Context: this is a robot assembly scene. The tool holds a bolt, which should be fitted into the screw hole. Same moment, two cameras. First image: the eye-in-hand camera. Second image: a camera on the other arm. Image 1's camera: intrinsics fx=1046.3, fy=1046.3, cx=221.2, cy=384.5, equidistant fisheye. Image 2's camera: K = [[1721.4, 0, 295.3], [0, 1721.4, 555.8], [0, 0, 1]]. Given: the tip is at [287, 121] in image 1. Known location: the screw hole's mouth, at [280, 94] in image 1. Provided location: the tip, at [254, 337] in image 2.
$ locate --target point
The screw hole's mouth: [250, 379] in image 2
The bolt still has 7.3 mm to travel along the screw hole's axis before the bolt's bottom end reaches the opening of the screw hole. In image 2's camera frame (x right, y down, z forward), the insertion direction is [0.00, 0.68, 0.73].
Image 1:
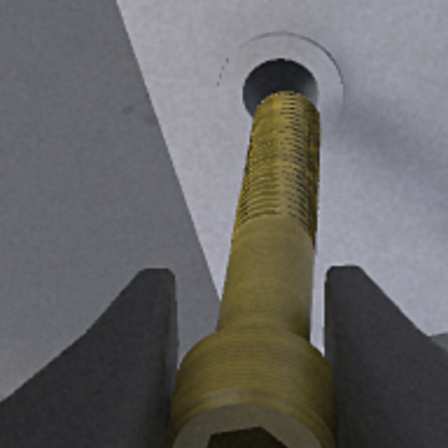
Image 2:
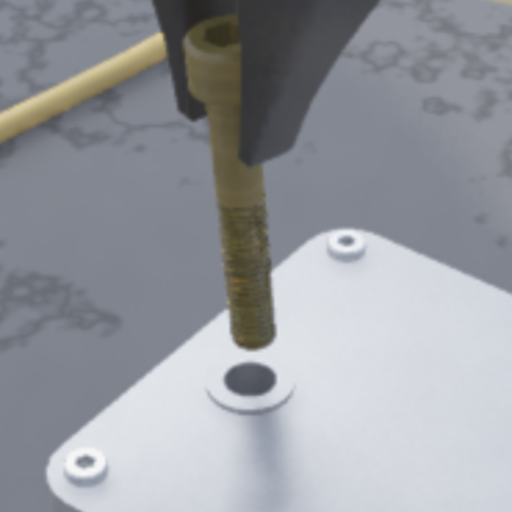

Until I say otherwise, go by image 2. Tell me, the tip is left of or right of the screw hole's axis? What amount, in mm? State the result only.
right, 0.6 mm
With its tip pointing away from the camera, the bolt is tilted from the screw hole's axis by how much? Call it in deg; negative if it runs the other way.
-0.6
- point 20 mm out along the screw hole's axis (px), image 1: [278, 188]
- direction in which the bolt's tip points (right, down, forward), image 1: [0.10, -0.63, 0.77]
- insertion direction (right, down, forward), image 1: [0.06, -0.60, 0.80]
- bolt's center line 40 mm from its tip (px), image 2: [227, 55]
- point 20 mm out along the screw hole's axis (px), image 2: [247, 255]
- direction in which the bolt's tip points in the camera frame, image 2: [0.06, 0.69, 0.73]
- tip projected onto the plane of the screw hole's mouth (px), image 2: [254, 381]
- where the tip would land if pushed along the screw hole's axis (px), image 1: [287, 92]
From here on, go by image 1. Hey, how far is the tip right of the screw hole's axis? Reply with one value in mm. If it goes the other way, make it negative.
0.6
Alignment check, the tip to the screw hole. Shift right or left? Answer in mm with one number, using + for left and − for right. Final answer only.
0.6
